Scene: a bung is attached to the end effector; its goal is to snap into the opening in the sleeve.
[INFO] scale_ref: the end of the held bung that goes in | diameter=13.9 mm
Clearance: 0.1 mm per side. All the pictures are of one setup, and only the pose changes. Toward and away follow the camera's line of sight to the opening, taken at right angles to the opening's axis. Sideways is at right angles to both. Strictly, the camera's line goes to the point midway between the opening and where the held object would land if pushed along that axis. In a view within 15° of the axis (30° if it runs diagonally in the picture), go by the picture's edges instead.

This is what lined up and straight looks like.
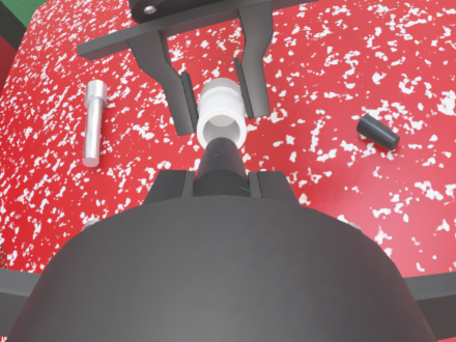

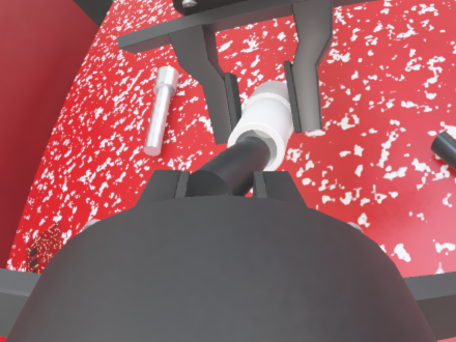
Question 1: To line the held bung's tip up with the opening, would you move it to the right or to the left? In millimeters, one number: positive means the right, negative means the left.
0.0
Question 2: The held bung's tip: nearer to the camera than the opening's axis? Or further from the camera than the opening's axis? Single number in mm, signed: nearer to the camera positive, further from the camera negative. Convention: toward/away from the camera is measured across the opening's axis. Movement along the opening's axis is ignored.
0.0
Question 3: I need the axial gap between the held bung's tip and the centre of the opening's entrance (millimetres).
1.6 mm

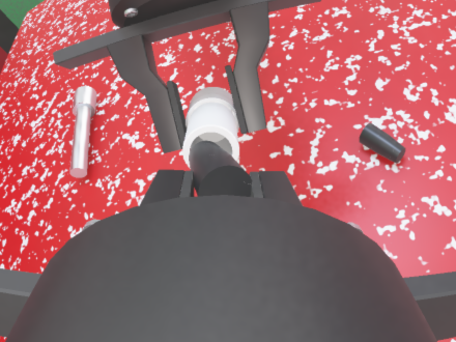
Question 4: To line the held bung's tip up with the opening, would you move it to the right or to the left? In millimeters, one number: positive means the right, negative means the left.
+1.8
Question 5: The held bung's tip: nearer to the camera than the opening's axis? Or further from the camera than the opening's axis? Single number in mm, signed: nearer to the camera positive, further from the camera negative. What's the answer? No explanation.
-1.1
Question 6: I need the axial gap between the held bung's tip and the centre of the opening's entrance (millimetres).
1.4 mm

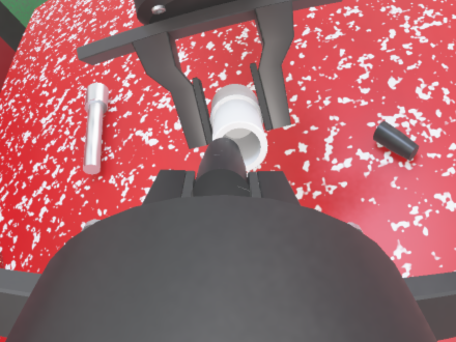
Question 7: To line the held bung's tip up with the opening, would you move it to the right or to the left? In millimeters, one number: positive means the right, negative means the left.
+5.6
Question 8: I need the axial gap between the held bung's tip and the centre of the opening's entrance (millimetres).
3.7 mm

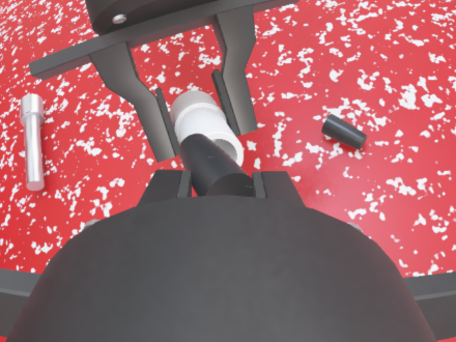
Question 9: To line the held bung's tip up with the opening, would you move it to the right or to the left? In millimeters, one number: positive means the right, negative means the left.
+5.1
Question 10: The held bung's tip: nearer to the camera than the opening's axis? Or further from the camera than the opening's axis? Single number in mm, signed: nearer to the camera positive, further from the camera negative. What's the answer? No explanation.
+7.1
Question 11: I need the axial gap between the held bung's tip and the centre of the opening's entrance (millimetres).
1.3 mm

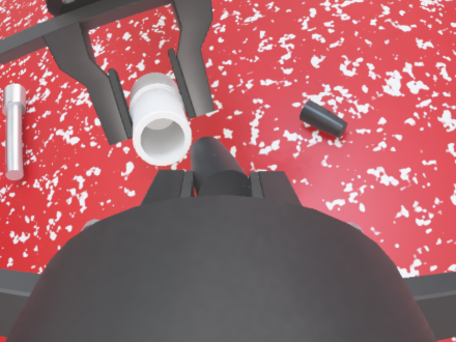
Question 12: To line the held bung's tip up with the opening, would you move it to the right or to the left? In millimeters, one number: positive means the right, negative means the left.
-12.1
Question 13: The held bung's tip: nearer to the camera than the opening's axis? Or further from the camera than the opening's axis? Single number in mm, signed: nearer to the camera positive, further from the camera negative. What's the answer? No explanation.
-8.8
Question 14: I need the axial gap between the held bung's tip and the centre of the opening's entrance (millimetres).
0.2 mm
